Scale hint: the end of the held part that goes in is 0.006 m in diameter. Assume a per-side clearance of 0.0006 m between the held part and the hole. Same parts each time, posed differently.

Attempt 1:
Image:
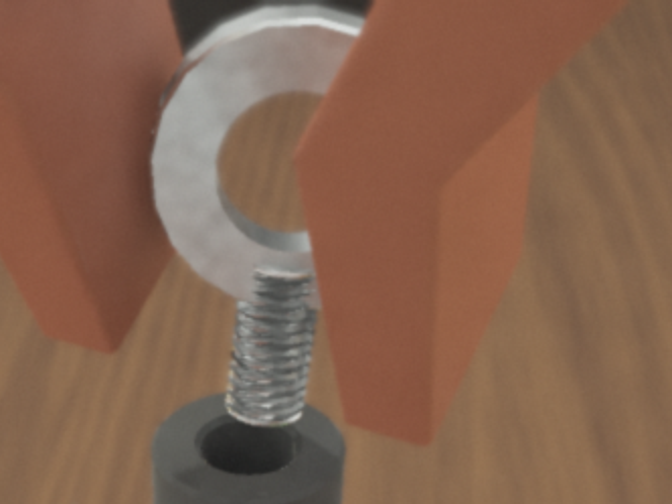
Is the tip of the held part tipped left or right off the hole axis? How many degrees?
Left, 6 degrees
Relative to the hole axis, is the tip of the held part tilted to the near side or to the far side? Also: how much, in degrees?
Near side, 7 degrees
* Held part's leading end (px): [263, 409]
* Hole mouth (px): [248, 442]
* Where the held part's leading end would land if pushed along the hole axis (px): [263, 435]
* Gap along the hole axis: 2.4 mm

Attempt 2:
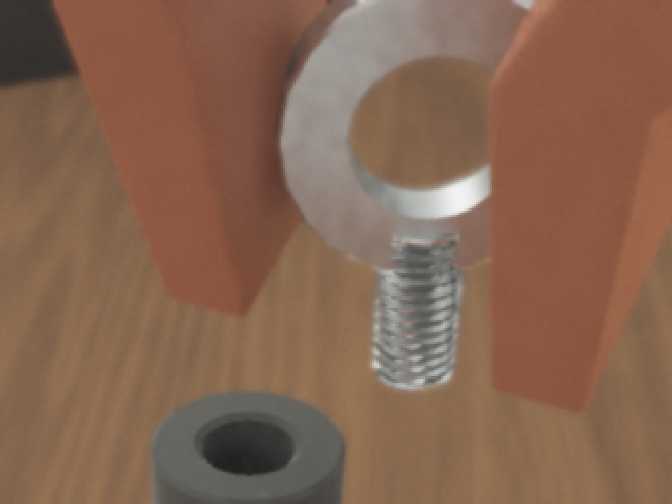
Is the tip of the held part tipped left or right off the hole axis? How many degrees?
Right, 1 degree
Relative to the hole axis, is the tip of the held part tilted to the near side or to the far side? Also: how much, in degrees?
Far side, 1 degree
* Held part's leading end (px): [412, 369]
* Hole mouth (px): [248, 442]
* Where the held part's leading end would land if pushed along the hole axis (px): [405, 439]
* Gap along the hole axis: 6.2 mm

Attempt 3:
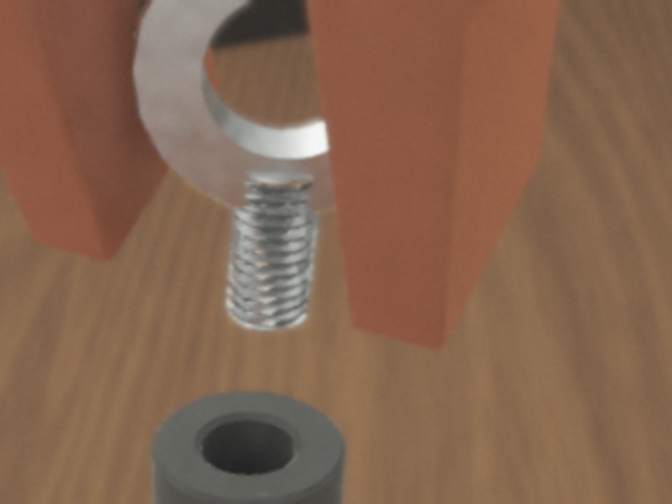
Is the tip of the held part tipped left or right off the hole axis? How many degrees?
Left, 3 degrees
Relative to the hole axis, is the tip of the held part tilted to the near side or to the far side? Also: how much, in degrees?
Far side, 4 degrees
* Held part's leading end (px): [266, 310]
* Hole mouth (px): [248, 442]
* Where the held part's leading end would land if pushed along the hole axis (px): [264, 424]
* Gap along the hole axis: 10.0 mm

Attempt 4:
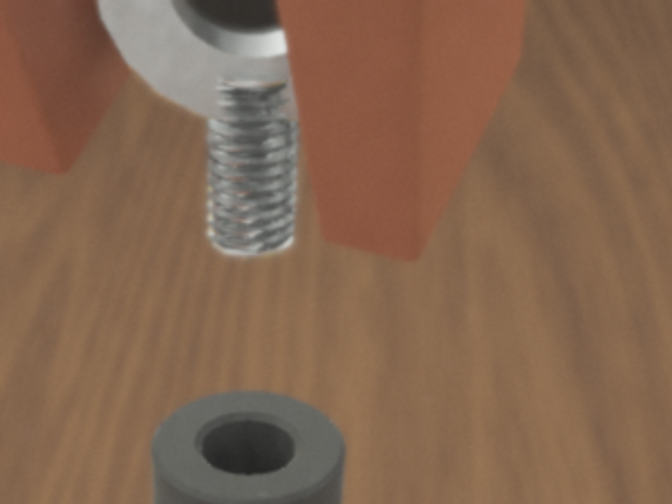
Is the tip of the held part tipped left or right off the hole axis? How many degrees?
0 degrees
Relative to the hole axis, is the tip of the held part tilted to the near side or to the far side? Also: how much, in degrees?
0 degrees
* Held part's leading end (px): [251, 238]
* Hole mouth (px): [248, 442]
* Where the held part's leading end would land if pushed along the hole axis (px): [248, 442]
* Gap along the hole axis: 16.9 mm

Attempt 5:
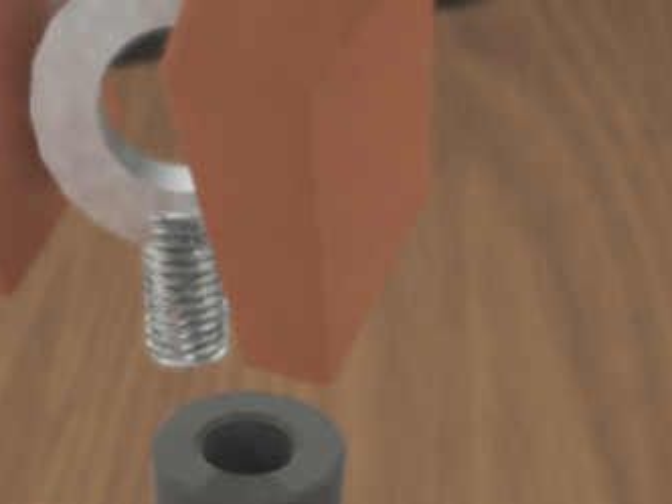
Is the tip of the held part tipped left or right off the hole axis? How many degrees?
0 degrees
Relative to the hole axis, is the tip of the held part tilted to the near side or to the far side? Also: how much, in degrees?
0 degrees
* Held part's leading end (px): [187, 347]
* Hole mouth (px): [248, 442]
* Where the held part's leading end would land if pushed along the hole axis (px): [188, 431]
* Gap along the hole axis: 7.4 mm

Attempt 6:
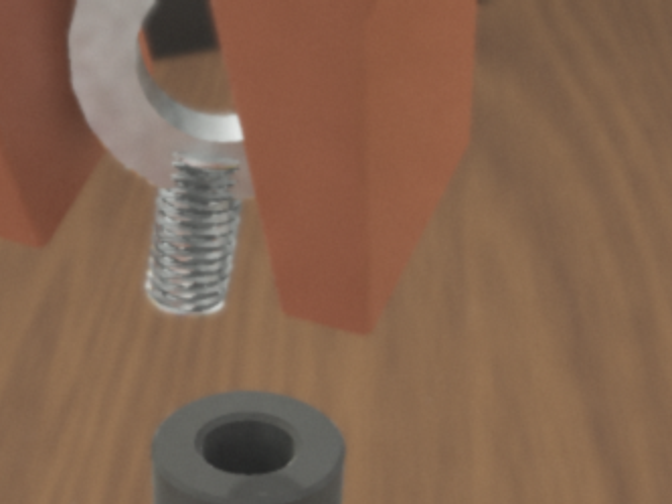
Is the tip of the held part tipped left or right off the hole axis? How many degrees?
Left, 8 degrees
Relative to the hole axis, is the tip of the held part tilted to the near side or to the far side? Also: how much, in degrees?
Far side, 2 degrees
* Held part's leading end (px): [185, 296]
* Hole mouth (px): [248, 442]
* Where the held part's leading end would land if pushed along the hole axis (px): [187, 414]
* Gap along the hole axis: 10.4 mm

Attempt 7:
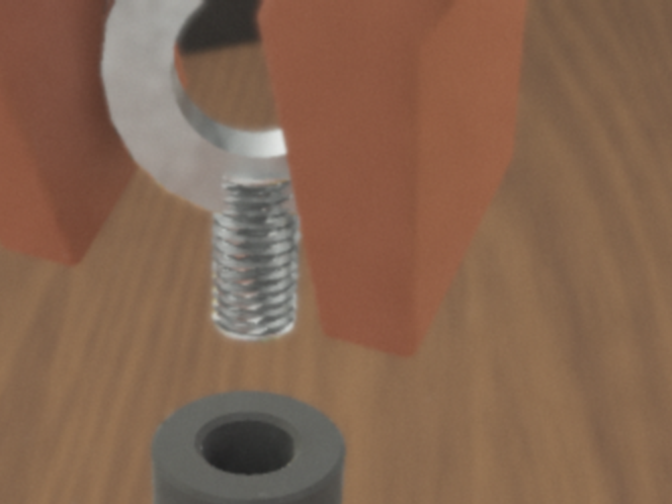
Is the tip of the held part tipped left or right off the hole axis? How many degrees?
0 degrees
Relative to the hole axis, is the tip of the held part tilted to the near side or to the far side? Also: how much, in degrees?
0 degrees
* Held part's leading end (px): [254, 321]
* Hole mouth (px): [248, 442]
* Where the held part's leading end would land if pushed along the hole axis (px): [252, 443]
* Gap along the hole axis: 10.5 mm

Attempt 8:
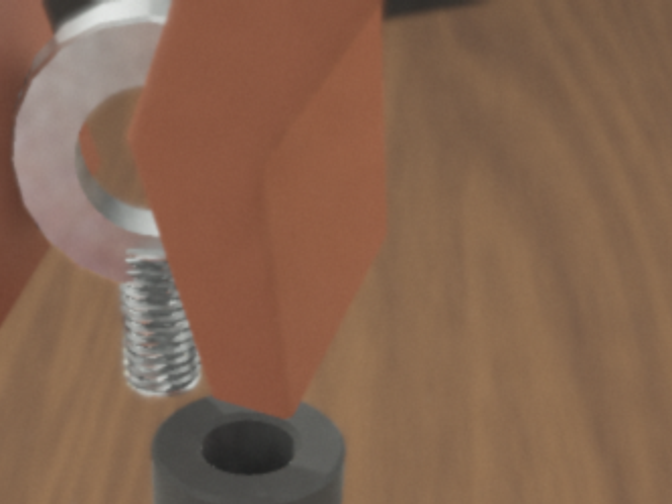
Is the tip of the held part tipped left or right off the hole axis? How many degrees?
0 degrees
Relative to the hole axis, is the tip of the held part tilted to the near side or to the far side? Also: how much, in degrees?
0 degrees
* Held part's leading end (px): [162, 377]
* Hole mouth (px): [248, 442]
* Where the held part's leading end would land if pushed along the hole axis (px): [163, 396]
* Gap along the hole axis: 1.7 mm
